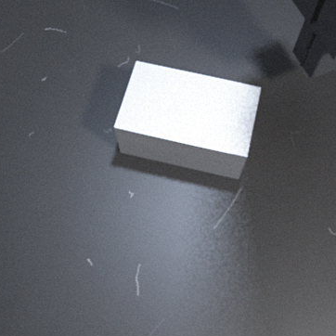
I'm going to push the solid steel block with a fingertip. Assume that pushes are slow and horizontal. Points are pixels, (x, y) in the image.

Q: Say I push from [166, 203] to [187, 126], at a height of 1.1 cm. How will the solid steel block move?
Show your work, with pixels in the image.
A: In the image, it goes mostly up.
The center of mass is at [188, 121].
The push's line passes through the center of mass.
Pushing up, through the center of mass, slides it with almost no turn.
Answer: It slides along with almost no turn.
